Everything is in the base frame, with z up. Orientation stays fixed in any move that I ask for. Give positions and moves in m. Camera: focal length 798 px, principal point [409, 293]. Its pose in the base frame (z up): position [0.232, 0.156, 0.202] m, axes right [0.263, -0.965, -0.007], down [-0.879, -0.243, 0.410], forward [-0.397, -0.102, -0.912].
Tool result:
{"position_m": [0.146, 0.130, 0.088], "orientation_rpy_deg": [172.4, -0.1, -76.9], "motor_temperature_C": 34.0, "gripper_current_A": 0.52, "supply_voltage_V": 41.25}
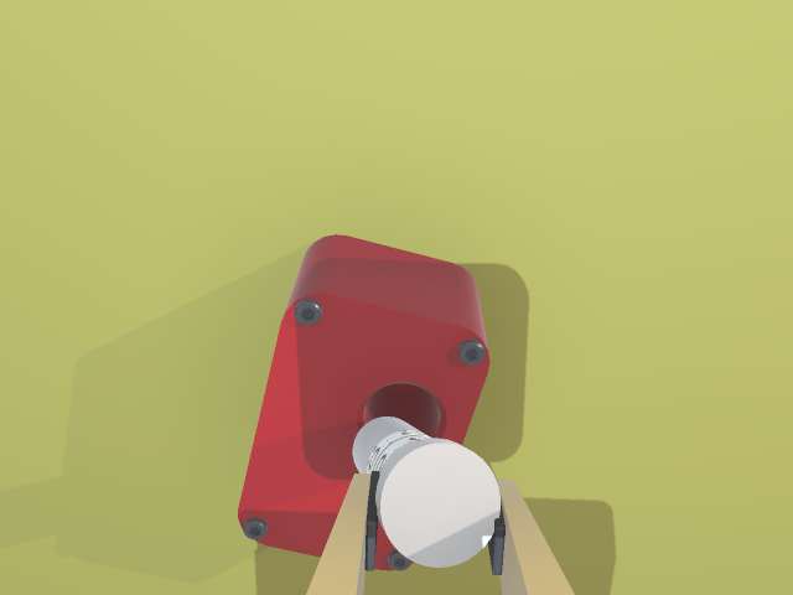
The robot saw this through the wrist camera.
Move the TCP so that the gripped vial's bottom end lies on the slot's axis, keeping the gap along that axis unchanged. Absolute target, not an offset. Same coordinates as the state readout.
[0.151, 0.128, 0.088]
